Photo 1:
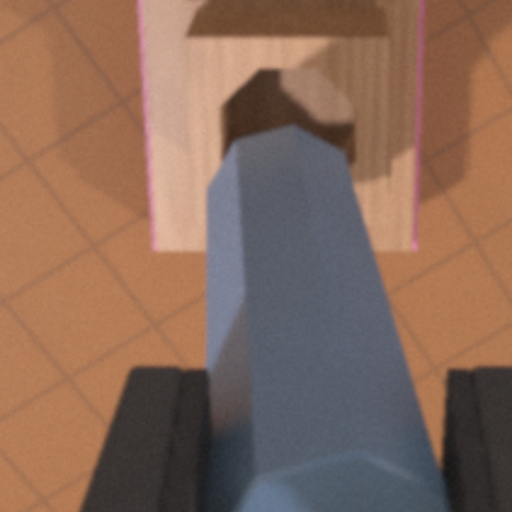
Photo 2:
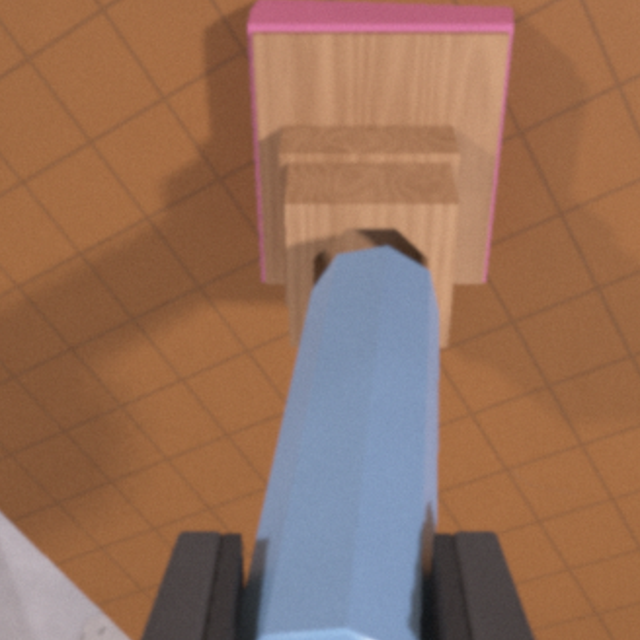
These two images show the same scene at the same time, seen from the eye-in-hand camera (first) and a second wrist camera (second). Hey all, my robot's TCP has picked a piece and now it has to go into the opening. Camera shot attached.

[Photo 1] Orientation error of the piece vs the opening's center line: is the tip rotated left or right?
left
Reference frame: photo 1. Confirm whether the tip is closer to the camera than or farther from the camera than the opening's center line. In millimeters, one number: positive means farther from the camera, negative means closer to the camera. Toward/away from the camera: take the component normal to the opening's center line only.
5.0
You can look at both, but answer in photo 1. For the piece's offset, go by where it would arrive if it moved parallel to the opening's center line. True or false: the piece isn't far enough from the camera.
False
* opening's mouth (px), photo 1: [288, 134]
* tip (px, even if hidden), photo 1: [282, 195]
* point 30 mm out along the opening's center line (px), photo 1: [282, 199]
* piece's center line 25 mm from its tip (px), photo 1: [292, 261]
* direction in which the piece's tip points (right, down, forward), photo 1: [-0.09, -0.37, 0.93]
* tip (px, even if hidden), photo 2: [375, 300]
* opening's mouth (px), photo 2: [370, 279]
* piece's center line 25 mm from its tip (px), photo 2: [367, 375]
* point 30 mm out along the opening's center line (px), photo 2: [374, 361]
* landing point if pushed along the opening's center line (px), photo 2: [373, 259]
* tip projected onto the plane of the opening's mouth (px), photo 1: [285, 160]
